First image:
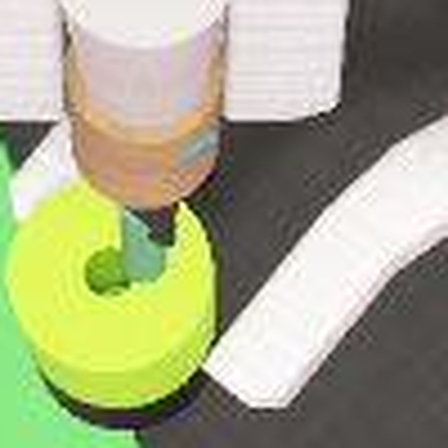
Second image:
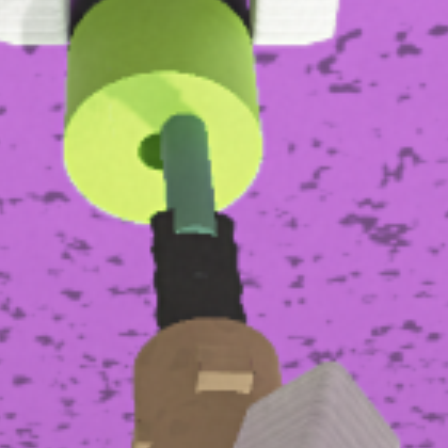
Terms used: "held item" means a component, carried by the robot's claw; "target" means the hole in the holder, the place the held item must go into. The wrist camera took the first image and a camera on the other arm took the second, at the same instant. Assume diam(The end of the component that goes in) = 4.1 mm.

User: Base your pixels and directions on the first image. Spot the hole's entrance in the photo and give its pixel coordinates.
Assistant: (109, 272)
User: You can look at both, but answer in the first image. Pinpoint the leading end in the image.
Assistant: (144, 262)
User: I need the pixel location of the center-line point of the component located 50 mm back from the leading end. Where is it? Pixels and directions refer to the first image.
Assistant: (144, 24)
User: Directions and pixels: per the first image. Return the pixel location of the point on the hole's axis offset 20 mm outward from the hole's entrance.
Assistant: (92, 198)
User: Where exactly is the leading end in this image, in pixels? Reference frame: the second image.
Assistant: (183, 130)
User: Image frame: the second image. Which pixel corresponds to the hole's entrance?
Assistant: (162, 151)
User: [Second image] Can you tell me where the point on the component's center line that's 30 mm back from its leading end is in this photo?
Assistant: (206, 376)
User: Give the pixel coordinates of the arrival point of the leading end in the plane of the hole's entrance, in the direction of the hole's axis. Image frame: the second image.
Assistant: (183, 128)
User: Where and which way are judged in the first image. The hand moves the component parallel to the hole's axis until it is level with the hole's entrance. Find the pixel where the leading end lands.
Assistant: (144, 263)
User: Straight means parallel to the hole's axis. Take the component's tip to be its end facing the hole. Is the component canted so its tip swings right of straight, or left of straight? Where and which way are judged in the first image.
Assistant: Left
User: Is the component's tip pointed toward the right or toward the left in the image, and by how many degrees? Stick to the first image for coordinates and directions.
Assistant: Toward the left, 3°
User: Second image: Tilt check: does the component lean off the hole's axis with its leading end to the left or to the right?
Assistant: left
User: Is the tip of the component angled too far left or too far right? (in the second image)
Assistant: Too far left
